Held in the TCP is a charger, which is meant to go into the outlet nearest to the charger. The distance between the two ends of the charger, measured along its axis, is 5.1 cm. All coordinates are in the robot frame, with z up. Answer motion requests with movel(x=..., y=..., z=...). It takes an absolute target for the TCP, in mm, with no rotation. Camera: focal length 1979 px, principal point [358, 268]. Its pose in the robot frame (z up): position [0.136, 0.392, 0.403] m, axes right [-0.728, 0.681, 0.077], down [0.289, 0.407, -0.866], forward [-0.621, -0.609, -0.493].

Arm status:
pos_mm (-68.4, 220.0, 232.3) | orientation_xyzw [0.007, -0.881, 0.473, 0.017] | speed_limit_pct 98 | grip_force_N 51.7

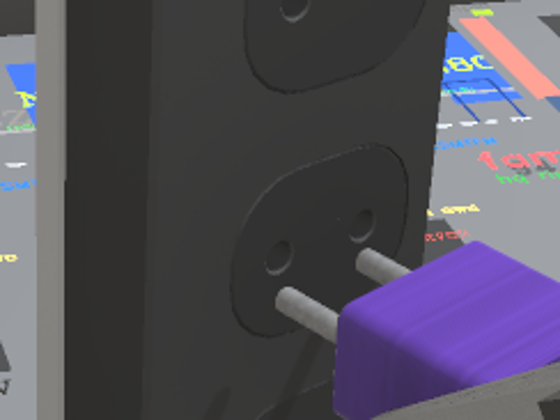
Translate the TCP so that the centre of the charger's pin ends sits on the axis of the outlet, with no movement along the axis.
movel(x=-69.7, y=220.0, z=237.9)

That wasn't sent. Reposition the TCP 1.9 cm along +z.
movel(x=-68.4, y=220.0, z=251.3)

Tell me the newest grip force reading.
51.7 N
